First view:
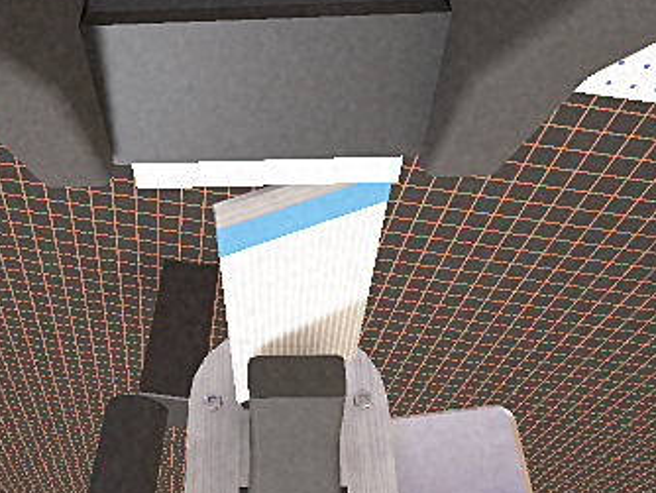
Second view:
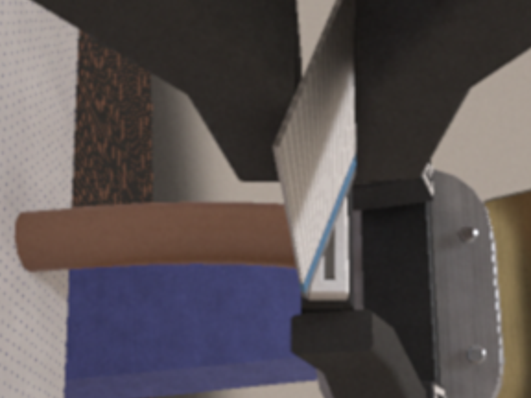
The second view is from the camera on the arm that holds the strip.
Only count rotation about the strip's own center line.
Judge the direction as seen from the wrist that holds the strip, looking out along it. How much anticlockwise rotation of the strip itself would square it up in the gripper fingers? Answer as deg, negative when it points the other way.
+21.3

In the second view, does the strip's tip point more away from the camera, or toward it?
away

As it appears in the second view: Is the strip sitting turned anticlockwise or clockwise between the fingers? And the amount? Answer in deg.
clockwise, 21.3 degrees
